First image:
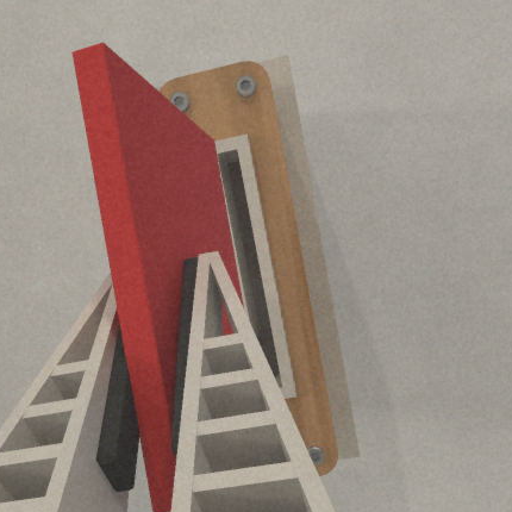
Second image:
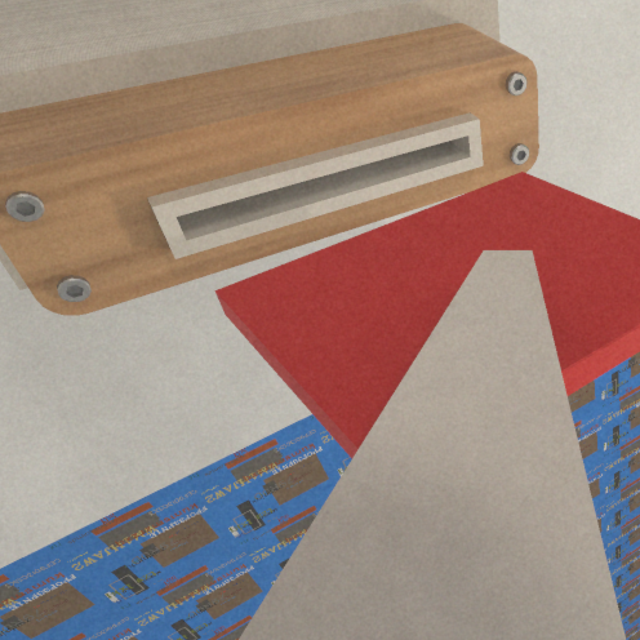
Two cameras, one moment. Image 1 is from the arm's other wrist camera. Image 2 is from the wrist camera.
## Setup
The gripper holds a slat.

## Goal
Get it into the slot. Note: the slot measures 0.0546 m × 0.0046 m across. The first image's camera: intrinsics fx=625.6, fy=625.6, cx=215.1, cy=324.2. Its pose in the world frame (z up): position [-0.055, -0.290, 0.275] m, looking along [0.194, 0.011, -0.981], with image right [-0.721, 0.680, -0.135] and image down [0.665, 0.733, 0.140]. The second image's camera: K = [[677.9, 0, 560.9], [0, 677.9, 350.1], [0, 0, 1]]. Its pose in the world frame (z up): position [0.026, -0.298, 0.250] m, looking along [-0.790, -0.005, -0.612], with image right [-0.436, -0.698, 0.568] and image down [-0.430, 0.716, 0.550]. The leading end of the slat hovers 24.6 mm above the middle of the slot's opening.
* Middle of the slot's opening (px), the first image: (250, 272)
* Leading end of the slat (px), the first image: (229, 285)
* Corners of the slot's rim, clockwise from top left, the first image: (217, 153), (237, 149), (282, 387), (263, 390)
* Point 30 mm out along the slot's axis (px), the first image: (237, 282)
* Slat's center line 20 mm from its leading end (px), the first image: (198, 283)
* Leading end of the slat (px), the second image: (389, 234)
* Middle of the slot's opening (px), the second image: (338, 183)
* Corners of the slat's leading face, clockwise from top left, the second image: (214, 290), (521, 171), (523, 192), (224, 314)
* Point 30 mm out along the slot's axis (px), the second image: (409, 260)
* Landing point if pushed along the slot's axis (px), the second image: (333, 174)
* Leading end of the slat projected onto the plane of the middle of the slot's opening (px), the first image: (241, 276)
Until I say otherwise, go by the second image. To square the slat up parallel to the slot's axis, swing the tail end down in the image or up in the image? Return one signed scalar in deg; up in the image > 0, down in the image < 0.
-6.4
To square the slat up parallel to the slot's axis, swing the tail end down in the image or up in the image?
Down
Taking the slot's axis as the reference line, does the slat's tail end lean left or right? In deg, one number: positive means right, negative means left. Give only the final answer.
6.4
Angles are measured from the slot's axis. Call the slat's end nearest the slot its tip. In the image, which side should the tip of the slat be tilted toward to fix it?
Right
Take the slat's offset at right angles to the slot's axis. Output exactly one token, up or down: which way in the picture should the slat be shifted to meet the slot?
down
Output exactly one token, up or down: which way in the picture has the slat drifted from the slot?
up
